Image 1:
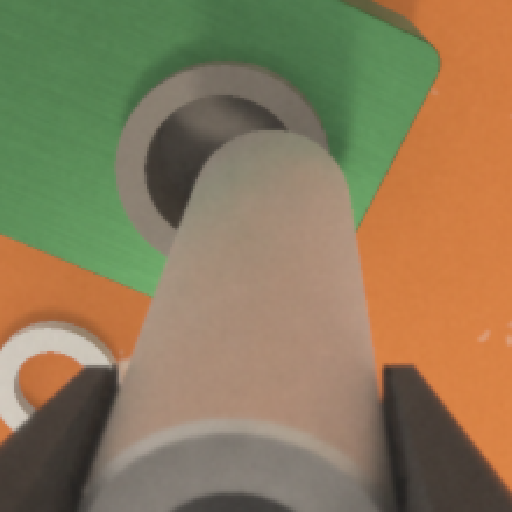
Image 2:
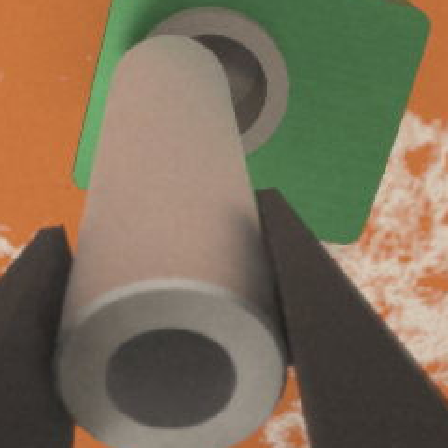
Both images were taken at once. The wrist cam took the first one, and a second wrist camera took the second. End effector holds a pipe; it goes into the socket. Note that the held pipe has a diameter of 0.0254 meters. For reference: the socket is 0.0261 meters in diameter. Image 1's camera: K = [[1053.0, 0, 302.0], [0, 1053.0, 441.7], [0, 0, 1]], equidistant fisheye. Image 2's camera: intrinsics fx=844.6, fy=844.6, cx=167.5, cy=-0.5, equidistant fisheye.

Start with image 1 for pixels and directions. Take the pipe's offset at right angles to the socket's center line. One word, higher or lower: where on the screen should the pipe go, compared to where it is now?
higher
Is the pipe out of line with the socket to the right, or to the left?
right
